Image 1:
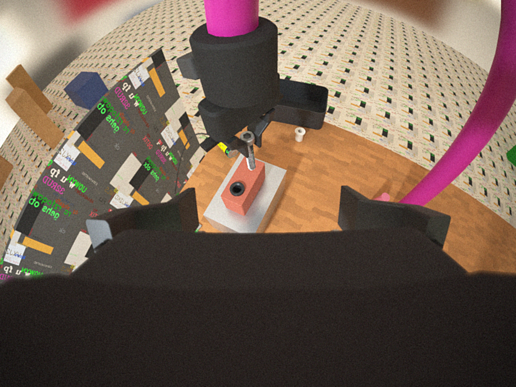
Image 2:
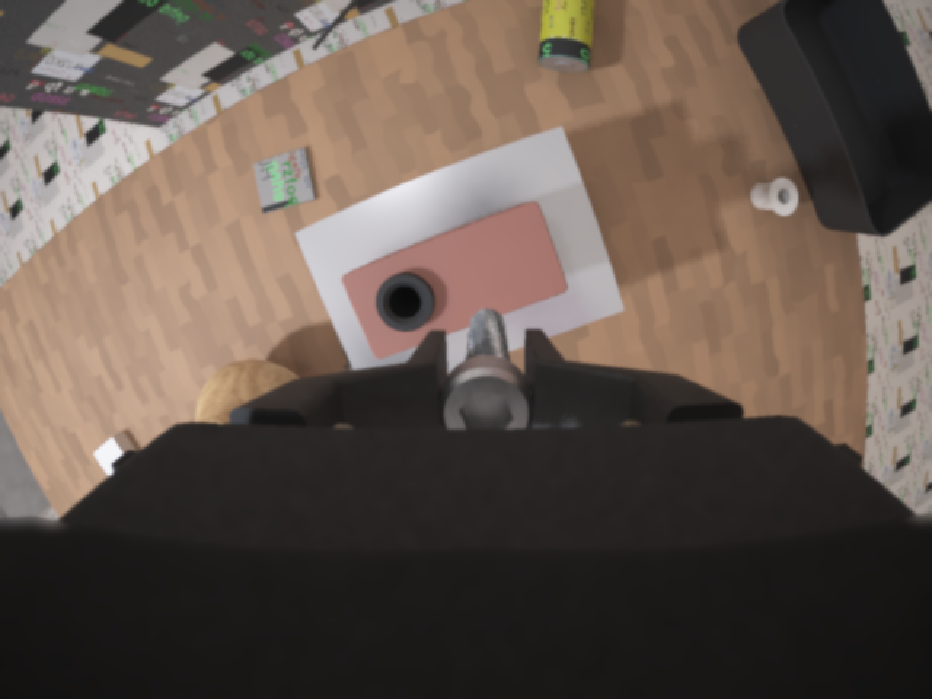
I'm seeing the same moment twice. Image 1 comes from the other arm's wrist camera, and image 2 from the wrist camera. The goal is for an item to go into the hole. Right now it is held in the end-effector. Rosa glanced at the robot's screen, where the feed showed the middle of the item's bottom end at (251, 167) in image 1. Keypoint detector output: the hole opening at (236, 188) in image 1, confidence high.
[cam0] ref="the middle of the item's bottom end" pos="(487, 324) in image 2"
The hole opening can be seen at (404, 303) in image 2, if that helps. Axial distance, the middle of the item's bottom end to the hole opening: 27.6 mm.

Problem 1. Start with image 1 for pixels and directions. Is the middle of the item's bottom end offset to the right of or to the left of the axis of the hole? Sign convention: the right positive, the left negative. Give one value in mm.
+29.2
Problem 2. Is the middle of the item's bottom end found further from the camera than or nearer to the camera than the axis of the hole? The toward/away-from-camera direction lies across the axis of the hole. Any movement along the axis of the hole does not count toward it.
Further
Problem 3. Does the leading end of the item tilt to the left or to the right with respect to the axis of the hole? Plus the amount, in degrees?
Right, 1°
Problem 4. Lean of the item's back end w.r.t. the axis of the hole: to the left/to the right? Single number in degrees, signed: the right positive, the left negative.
-1
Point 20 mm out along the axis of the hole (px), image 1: (235, 182)
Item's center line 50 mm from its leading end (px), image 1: (248, 147)
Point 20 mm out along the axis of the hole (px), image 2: (395, 314)
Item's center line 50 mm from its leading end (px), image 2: (486, 374)
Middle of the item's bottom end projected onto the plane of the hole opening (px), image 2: (486, 308)
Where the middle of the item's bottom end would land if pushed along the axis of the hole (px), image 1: (253, 176)
